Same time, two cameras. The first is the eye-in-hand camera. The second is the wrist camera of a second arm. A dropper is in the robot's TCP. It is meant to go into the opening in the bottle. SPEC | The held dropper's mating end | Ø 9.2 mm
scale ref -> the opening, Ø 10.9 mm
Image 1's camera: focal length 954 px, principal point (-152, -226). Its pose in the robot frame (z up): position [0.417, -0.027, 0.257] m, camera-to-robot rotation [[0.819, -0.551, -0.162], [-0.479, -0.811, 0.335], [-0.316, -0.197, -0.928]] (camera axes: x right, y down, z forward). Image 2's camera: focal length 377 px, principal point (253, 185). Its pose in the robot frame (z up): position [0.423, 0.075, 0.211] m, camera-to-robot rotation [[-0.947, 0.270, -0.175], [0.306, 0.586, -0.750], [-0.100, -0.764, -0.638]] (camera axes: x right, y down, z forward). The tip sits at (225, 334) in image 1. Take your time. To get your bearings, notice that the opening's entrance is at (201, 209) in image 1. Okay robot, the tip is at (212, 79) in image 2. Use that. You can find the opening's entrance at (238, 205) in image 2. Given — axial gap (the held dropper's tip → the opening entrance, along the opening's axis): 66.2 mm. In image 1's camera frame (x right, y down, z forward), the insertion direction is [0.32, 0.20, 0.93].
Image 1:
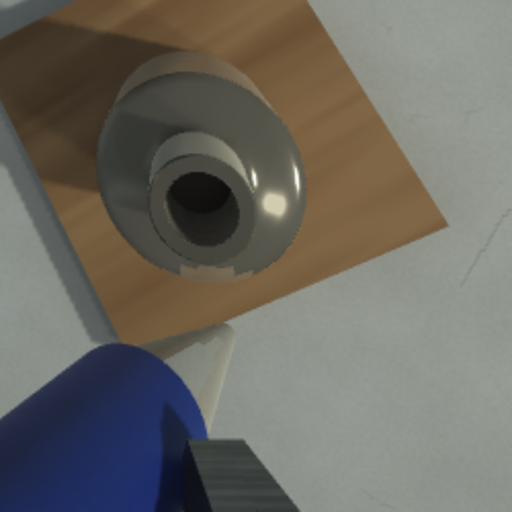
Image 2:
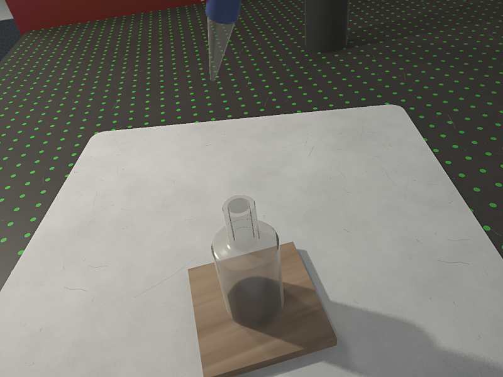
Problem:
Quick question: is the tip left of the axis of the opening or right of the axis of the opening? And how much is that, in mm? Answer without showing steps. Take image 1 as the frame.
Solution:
0.6 mm right

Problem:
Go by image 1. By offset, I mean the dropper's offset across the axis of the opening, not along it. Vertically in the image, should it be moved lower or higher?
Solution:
Lower

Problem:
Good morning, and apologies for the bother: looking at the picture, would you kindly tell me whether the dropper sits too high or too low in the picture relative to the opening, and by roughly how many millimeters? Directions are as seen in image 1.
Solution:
Too high, by 3.2 mm

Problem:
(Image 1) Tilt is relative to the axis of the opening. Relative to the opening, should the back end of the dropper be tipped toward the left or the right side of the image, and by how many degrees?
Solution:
Toward the right side, 18 degrees

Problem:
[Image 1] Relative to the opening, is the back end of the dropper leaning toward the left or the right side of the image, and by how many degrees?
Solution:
Toward the left side, 18 degrees

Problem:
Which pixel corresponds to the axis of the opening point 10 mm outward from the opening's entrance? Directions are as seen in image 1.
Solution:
(203, 224)

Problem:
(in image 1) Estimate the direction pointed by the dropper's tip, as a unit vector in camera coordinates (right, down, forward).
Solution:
[0.59, 0.18, 0.79]

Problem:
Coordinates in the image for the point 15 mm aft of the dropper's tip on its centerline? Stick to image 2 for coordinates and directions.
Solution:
(218, 40)

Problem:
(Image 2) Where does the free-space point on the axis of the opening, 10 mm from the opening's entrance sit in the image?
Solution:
(235, 189)

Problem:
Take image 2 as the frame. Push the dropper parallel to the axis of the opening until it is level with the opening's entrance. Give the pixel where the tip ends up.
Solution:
(235, 210)

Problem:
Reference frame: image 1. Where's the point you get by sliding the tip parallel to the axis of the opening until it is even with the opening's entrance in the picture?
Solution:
(204, 187)
